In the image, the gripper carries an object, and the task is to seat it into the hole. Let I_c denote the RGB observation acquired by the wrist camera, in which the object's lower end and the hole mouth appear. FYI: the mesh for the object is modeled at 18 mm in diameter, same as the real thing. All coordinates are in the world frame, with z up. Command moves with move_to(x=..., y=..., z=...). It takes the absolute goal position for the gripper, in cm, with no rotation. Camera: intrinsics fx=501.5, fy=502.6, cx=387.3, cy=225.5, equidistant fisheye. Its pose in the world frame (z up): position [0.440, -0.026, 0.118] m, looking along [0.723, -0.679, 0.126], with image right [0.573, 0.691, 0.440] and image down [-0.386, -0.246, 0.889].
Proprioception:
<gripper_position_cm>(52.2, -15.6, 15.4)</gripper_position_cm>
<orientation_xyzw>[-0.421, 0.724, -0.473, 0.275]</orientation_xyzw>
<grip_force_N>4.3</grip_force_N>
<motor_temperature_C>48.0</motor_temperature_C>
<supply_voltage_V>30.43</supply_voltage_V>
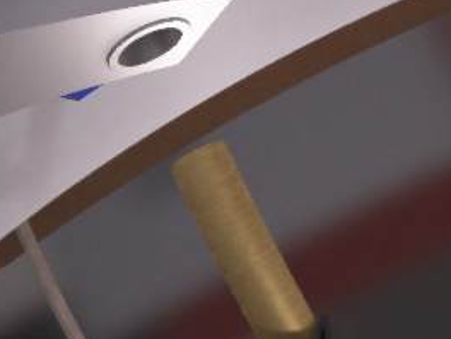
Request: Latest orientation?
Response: [-0.421, 0.724, -0.473, 0.275]

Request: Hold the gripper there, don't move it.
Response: move_to(x=52.2, y=-15.6, z=15.4)
